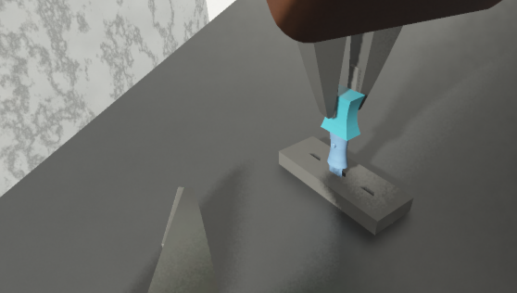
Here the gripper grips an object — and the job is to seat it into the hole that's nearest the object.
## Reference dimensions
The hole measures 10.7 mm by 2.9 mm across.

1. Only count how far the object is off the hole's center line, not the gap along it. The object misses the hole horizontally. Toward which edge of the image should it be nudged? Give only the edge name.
right

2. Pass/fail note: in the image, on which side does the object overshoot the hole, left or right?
Left
